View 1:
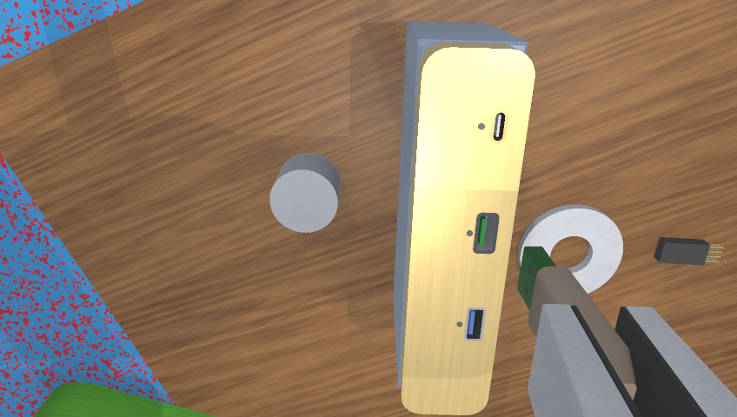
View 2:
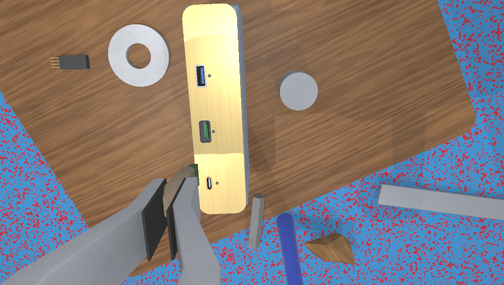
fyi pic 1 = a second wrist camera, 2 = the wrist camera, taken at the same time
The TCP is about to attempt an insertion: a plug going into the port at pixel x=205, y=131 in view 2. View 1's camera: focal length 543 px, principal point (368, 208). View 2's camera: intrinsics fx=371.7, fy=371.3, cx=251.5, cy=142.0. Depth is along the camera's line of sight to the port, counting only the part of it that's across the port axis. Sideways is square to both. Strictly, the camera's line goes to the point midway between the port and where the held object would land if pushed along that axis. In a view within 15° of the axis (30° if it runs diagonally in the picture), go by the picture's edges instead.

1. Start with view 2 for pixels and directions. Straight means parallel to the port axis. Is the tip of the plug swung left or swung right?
It's swung right.

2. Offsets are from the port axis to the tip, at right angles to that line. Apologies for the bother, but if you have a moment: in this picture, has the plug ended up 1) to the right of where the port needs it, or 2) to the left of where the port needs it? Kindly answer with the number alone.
1

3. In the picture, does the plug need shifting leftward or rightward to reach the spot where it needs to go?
It needs shifting leftward.

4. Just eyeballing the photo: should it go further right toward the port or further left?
It should go further left.

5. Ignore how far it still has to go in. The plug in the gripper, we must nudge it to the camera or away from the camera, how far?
To the camera, 11.5 mm.

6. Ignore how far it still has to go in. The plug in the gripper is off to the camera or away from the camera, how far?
Away from the camera, 11.5 mm.

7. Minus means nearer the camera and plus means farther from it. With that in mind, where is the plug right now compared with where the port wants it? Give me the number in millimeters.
+11.5 mm
